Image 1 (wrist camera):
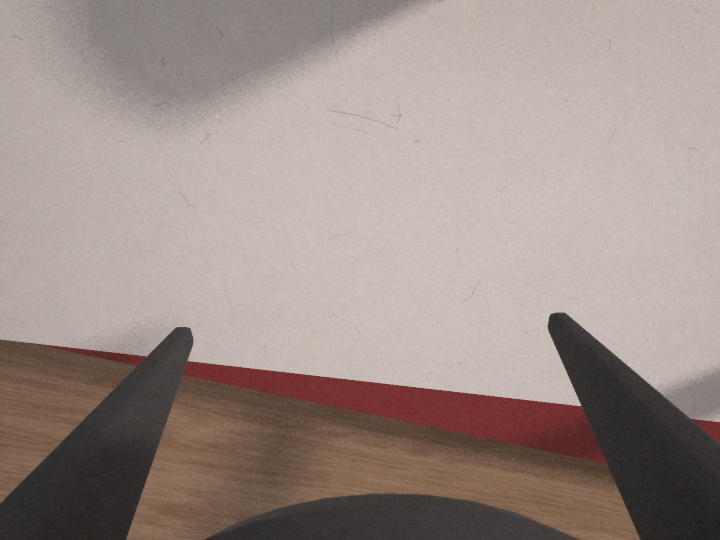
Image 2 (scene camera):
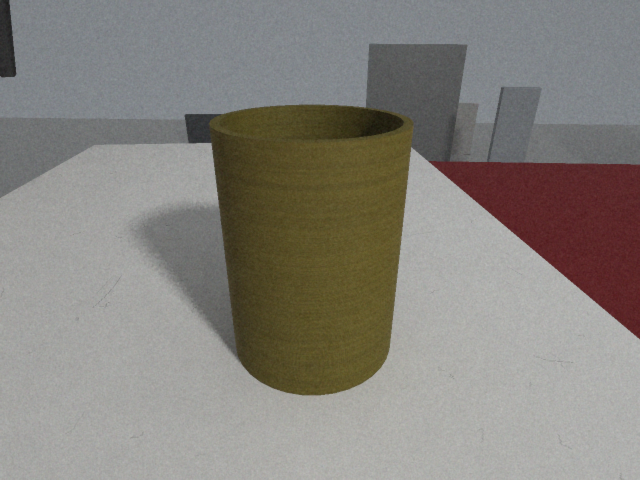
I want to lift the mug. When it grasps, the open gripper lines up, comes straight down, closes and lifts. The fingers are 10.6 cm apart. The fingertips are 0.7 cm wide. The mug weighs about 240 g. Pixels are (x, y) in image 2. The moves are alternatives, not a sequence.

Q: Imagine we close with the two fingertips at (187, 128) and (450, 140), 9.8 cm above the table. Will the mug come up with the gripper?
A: Yes

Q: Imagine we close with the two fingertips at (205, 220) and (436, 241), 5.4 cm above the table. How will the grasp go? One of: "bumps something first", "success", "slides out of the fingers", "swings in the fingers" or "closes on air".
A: success

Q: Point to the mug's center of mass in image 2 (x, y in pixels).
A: (316, 247)

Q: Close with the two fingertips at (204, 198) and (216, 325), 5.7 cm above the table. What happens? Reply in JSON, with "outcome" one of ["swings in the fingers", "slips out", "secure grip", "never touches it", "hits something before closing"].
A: {"outcome": "slips out"}

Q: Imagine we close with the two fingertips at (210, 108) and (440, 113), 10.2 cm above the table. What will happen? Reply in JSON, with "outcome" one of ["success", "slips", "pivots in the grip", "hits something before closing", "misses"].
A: {"outcome": "slips"}

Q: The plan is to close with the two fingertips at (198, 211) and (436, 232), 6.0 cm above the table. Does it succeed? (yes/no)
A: yes

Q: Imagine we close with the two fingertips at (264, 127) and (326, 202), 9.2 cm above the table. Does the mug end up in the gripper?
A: Yes

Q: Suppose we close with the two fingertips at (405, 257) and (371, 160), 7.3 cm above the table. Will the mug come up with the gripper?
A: No

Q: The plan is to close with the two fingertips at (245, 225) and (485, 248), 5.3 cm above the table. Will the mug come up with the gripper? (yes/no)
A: no

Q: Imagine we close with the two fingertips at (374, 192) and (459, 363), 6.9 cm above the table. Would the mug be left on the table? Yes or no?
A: Yes
